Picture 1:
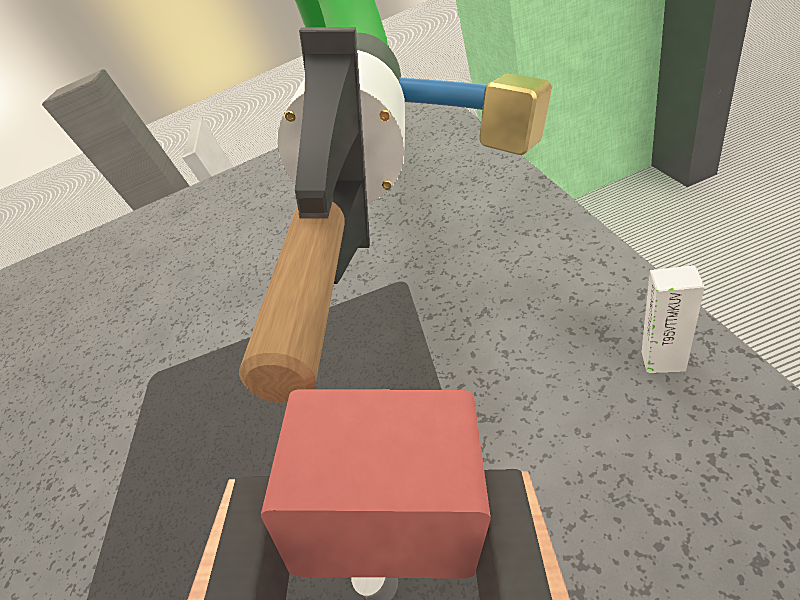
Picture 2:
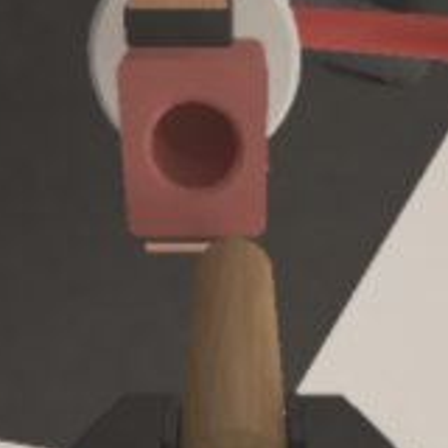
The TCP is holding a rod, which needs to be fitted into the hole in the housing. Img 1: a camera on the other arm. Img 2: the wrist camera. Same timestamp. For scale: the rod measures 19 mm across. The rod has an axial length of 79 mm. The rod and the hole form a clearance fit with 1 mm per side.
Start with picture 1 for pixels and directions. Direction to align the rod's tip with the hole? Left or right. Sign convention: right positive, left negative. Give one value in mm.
29
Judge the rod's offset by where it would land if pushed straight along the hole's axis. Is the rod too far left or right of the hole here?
left
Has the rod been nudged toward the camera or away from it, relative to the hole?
Toward it
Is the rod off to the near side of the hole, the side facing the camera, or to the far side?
near
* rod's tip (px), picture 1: (276, 384)
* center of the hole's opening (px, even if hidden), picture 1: (389, 433)
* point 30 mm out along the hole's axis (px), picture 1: (392, 343)
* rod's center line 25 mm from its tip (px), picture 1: (294, 315)
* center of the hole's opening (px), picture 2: (193, 148)
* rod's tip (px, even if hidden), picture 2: (233, 270)
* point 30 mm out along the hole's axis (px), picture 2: (187, 193)
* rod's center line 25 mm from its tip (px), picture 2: (233, 319)
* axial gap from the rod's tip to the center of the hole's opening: 8 mm
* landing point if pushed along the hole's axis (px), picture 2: (233, 257)
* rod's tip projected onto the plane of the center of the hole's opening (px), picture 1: (269, 410)
